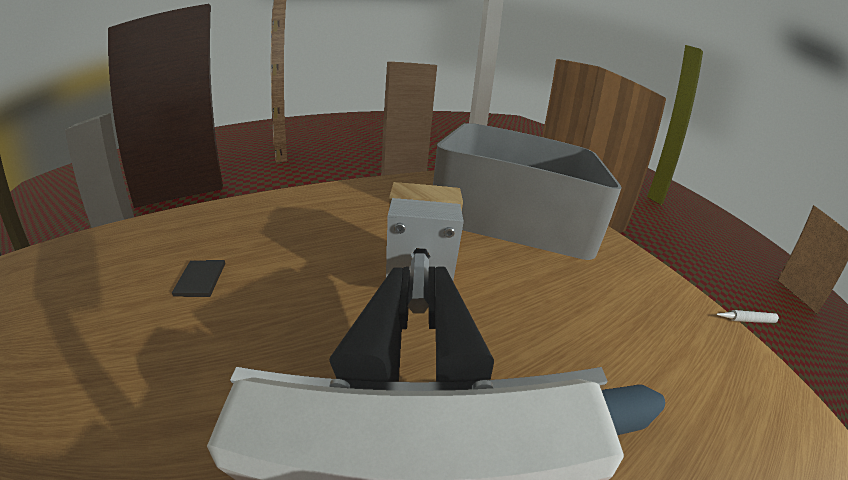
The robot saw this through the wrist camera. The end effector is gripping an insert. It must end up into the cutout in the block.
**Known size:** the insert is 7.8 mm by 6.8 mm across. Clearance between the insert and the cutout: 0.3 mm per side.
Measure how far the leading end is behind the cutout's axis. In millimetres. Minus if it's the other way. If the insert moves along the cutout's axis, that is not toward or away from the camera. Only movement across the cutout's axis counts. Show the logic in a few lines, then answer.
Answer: Leading end at [420, 260], cutout at [420, 255]
Gap along the axis ≈ 3.6 mm
Pushed straight in, it lands at [420, 255]
Its miss has a component of 0.2 px toward the viewer
Scale that way ≈ 1.84 px/mm
Offset = 0.2 / 1.84 = 0.1 mm
=> -0.1
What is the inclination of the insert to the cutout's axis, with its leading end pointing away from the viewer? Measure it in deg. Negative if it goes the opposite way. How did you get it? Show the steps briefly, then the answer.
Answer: If it were straight, the insert would be seen about 35° from end-on
It's seen about 29° from end-on
Its back end leans 35 - 29 = 6° toward the viewer, so its leading end points away from the viewer
=> 6
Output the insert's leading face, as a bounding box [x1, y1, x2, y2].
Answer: [411, 253, 428, 267]
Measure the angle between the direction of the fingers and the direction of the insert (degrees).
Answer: 6
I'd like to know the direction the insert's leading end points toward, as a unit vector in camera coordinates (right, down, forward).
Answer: [0.01, -0.43, 0.90]
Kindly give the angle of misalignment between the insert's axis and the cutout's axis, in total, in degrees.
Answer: 6
